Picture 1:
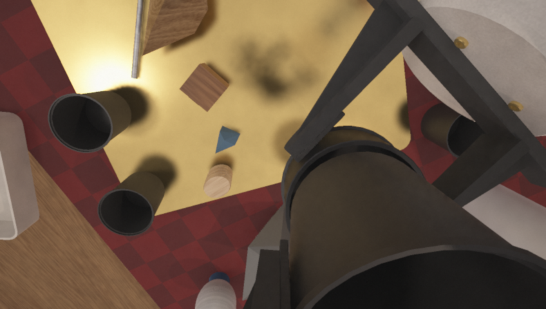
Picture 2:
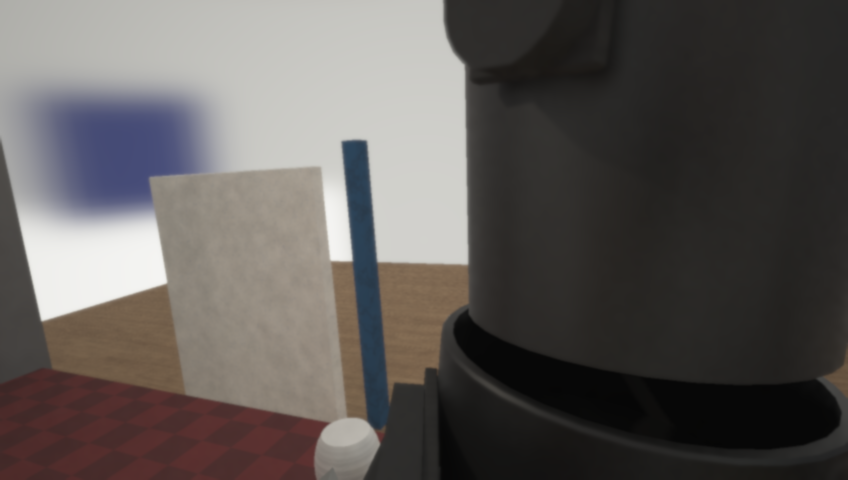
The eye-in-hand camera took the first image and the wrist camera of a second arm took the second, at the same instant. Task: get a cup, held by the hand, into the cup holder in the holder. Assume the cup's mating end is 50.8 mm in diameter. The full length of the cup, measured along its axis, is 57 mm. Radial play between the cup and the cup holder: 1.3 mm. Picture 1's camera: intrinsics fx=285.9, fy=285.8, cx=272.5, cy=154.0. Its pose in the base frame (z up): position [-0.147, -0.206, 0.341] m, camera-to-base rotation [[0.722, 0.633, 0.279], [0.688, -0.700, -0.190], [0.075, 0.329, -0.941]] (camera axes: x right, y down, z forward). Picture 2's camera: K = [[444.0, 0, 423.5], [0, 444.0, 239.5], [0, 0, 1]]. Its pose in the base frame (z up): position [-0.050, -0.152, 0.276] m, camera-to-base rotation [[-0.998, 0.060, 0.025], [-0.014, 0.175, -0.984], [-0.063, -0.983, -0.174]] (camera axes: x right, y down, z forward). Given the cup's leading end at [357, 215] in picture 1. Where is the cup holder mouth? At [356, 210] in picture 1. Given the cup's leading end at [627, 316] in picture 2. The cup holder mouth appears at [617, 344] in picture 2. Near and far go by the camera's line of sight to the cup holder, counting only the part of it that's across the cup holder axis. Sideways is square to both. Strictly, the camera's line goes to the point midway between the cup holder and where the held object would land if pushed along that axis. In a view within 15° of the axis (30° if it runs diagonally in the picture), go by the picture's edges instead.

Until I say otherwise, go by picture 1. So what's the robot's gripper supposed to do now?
Swing the cup's back end 3° to the right and 4° nearer to the camera, pivoting on its leading end. Then push it straight in.
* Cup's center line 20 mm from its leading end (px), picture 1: [373, 248]
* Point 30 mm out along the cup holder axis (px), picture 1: [383, 255]
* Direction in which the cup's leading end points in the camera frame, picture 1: [0.03, -0.33, 0.94]
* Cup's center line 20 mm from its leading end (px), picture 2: [636, 191]
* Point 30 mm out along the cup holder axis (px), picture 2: [646, 155]
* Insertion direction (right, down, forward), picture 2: [-0.07, 0.98, 0.17]
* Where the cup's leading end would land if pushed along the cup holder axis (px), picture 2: [623, 344]
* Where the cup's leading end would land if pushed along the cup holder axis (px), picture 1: [354, 209]
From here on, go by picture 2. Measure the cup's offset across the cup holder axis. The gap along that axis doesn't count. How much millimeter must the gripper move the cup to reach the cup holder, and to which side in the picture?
1 mm to the left
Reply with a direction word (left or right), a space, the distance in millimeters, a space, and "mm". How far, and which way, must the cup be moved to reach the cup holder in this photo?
left 1 mm
